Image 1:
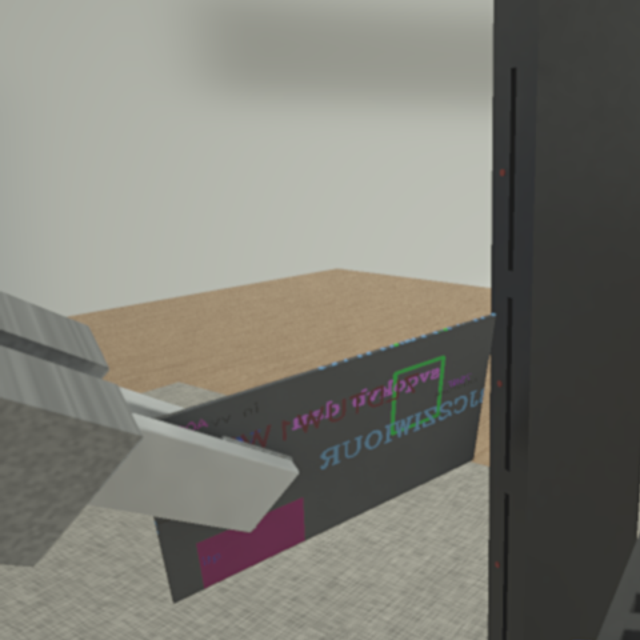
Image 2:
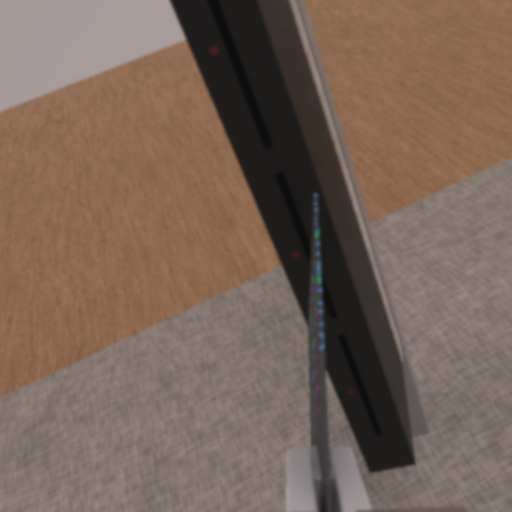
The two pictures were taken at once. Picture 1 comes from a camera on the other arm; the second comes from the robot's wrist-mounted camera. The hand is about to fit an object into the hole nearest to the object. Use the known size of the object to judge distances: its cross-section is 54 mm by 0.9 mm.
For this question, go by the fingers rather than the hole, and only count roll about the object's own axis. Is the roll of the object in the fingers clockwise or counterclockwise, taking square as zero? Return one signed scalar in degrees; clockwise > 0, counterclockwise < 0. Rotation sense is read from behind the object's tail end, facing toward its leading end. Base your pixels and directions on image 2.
0

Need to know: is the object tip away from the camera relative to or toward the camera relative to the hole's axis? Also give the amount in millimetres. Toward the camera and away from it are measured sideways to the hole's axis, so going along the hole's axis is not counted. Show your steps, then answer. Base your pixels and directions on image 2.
Image 2: leading end at (312, 269), hole at (309, 251)
Image 1: leading end at (483, 391), hole at (508, 387)
Let g be the gap along the axis, d the offset away from image 2's camera, and s the offset to the right in image 2
s ≈ 1.0 mm
In image 2 it looks 5.0 mm out along the axis: 0.6 g + 0.8 d = 5.0
In image 1 it looks -0.5 mm across the axis (down is positive): 0.72 d + 0.69 s = -0.5
Solving: g = 10.5 mm, d = -1.7 mm
Final answer: Toward, 1.7 mm

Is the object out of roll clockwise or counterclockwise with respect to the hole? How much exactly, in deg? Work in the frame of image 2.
Clockwise, 19°

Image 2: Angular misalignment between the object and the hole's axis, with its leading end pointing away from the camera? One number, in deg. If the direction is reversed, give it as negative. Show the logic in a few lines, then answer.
Leading end at (312, 269)
50 mm back along its center line: (317, 426)
If it were straight, that would be at (307, 412)
The difference has a component of 15.1 px away from the camera
At about 2.93 px/mm, that's 15.1 / 2.93 = 5.2 mm
Its tail end leans asin(5.2 / 50) = 6° that way, so its leading end points toward the camera
Final answer: -6

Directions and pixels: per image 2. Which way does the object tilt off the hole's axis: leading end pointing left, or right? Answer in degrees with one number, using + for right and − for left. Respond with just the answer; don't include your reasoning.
-3
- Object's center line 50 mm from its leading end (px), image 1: (320, 457)
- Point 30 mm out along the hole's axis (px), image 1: (423, 409)
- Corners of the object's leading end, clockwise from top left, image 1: (493, 317), (495, 318), (474, 456), (473, 455)
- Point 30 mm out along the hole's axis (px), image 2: (306, 321)
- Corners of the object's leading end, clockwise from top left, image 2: (313, 197), (316, 197), (311, 329), (308, 329)
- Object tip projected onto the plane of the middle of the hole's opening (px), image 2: (312, 247)
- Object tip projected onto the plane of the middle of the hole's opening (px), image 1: (511, 384)
